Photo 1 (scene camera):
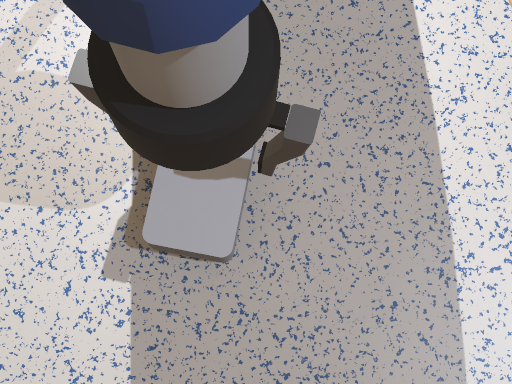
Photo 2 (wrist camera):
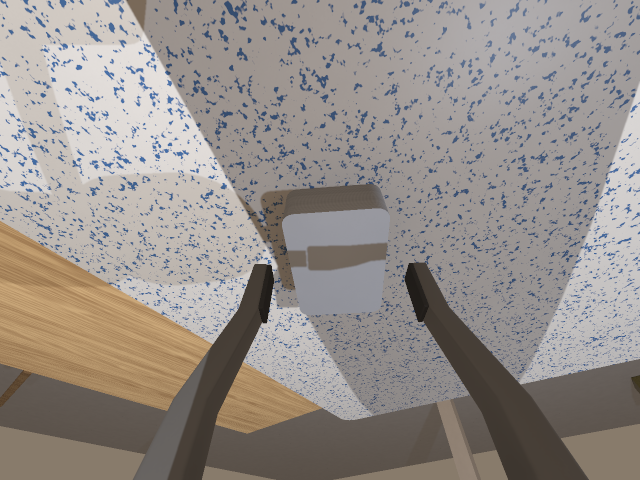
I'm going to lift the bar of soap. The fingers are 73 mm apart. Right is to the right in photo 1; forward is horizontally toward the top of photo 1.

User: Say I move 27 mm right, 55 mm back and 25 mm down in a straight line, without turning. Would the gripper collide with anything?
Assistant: Yes.
